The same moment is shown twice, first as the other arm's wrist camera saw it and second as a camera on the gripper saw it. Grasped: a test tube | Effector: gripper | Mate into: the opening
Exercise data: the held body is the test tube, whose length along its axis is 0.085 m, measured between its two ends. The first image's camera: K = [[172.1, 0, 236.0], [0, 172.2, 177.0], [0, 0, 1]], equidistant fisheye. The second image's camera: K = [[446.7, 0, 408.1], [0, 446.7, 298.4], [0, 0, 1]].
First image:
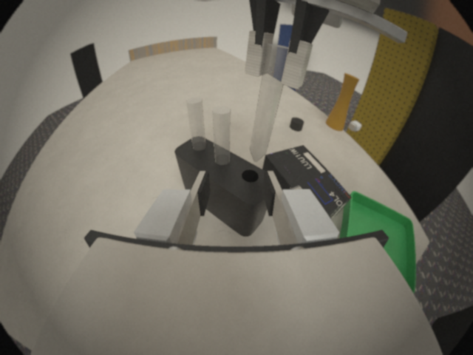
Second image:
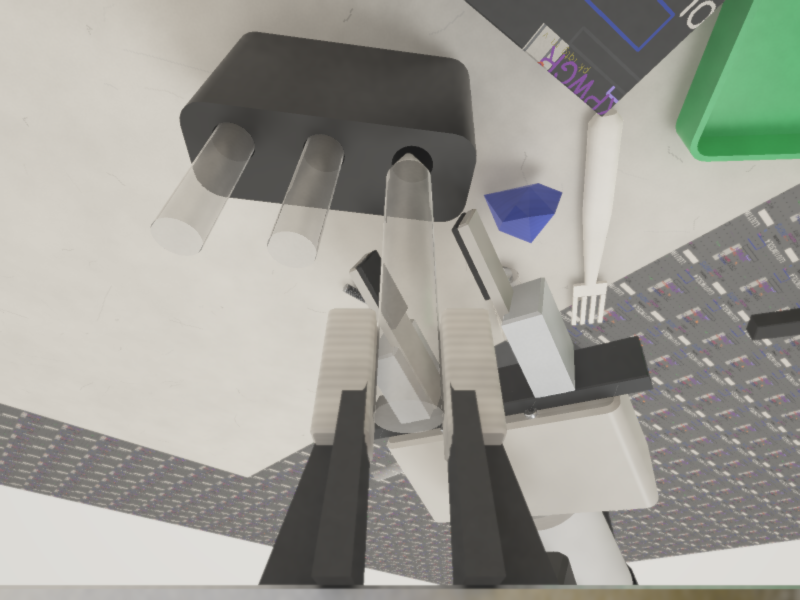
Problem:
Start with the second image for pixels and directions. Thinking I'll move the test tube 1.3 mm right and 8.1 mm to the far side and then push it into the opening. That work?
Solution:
Not yet. Tilt the test tube's tail end 3° left, pivoting on its tip. Then make that move, and push it straight in.
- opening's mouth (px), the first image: (250, 175)
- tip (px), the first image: (255, 160)
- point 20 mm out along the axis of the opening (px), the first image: (252, 156)
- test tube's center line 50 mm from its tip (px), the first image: (268, 102)
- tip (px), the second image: (408, 158)
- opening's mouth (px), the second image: (412, 164)
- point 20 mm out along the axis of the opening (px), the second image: (409, 201)
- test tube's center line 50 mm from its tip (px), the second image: (408, 276)
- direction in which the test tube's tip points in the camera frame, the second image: [0.00, -0.75, 0.66]
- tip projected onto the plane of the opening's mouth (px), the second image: (410, 141)
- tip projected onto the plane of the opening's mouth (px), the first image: (254, 169)
